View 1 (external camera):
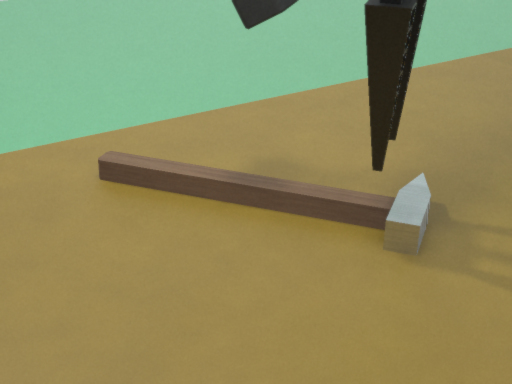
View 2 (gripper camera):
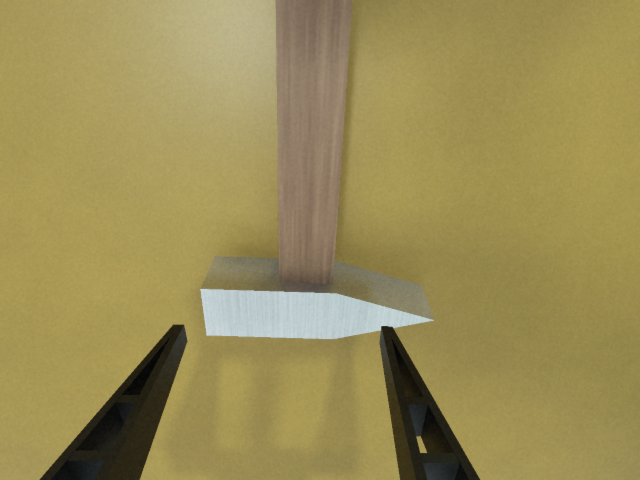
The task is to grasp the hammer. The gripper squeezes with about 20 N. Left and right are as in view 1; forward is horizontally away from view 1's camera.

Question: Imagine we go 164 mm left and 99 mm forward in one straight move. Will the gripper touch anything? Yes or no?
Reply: No
